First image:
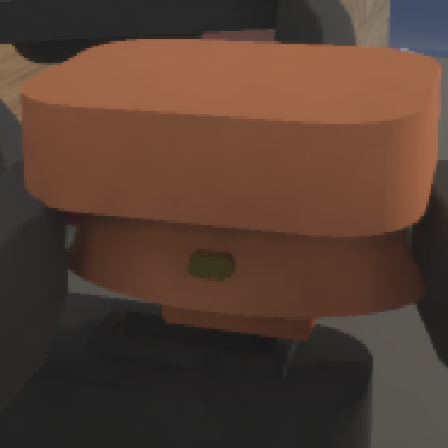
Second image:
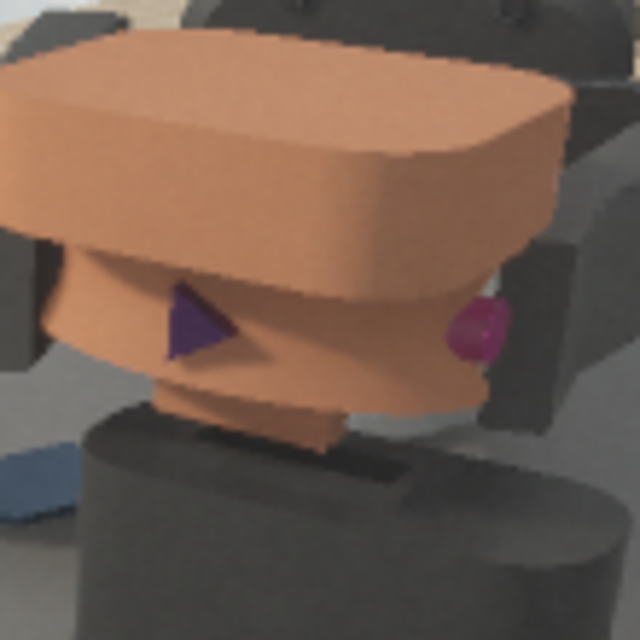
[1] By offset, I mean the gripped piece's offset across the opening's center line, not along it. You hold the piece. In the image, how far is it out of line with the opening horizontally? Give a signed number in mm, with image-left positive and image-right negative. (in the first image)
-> -7.0 mm
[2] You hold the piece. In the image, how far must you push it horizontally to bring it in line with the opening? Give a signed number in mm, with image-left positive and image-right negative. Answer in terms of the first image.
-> +7.0 mm
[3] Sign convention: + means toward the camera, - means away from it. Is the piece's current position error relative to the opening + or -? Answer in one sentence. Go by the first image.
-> The error is +.
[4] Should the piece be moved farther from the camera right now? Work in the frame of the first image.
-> Yes
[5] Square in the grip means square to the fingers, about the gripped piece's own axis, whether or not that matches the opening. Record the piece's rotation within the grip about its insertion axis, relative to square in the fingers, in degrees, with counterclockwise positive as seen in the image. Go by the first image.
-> -16°
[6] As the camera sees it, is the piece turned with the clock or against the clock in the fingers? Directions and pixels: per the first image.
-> with
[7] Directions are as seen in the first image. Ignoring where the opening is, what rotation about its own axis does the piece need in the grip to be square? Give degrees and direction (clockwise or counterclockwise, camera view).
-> 16° counterclockwise
